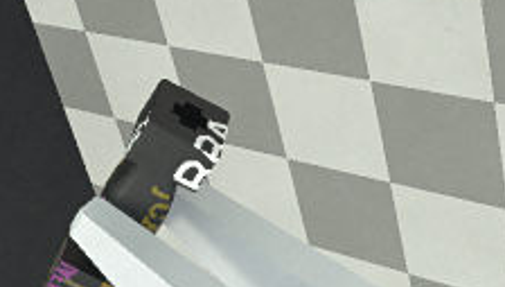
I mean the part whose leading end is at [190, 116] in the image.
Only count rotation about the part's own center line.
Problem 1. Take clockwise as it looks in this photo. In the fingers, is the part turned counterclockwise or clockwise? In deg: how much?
20 deg counterclockwise
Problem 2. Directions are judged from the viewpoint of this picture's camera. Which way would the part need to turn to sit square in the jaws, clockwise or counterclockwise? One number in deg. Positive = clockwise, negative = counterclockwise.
20
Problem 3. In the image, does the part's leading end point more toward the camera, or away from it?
toward
